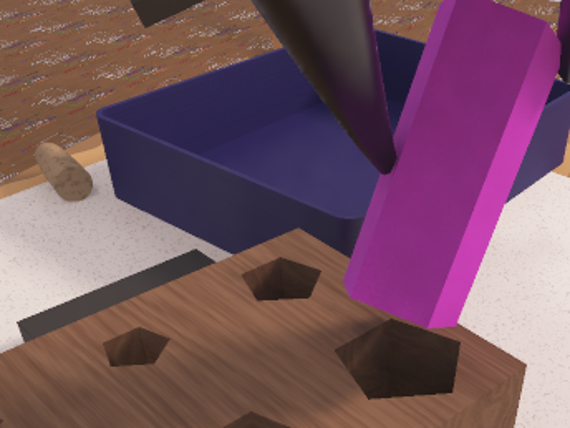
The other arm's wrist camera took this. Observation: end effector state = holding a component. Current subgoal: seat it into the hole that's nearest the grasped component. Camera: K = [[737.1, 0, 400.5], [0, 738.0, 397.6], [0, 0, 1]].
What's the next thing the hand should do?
Tilt the component's top 17.6 degrees to the left and 25.7 degrees toward the viewer, pivoting on its bottom. Roll it 22.2 degrees anticlockwise, as seen from its top. Shift the component 2.2 mm to the right and 7.6 mm toward the viewer. Then slide it straight in.

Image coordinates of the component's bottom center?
(396, 306)

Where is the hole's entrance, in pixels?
(401, 359)

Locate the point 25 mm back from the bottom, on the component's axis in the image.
(427, 223)

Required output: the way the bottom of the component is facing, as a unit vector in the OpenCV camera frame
[-0.35, 0.90, 0.27]

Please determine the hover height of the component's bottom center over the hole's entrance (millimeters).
13.4

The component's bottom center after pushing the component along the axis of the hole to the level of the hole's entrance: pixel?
(394, 342)

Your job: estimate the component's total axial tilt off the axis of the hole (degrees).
30.8
